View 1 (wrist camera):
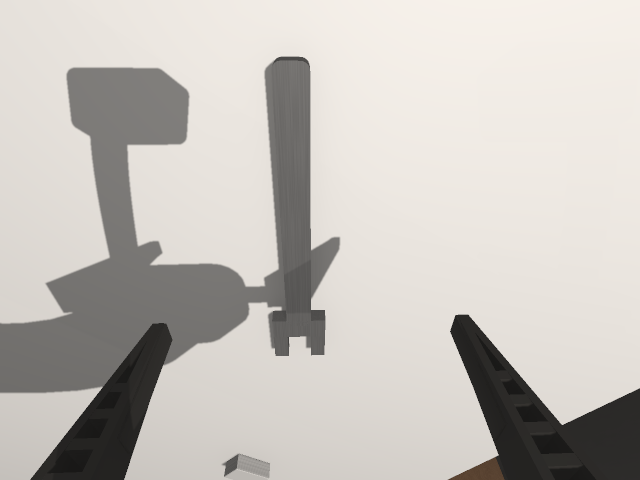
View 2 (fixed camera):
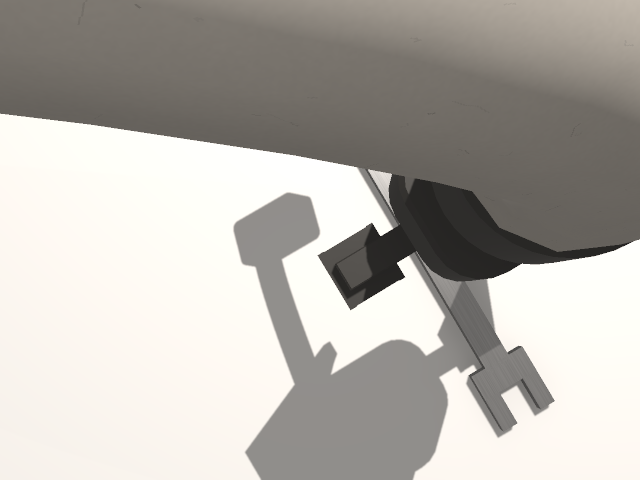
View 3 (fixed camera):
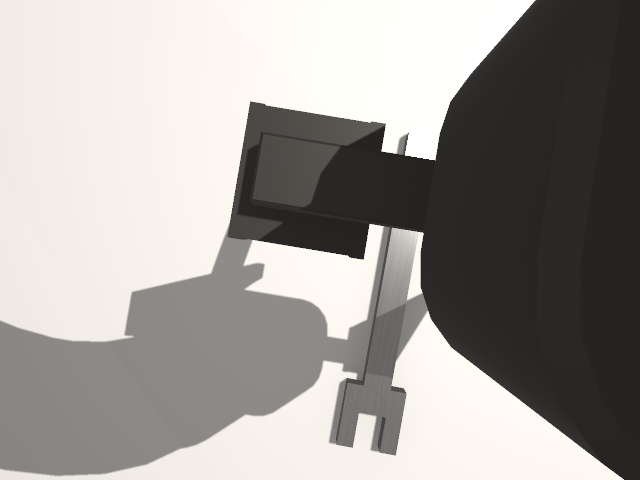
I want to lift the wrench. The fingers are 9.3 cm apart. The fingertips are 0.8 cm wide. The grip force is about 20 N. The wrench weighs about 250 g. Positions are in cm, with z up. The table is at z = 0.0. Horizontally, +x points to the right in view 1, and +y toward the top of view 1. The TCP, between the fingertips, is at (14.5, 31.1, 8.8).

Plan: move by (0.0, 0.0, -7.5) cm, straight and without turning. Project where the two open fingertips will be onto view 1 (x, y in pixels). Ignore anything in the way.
(216, 210) and (402, 206)

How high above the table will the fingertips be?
1.2 cm

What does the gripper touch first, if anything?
Nothing
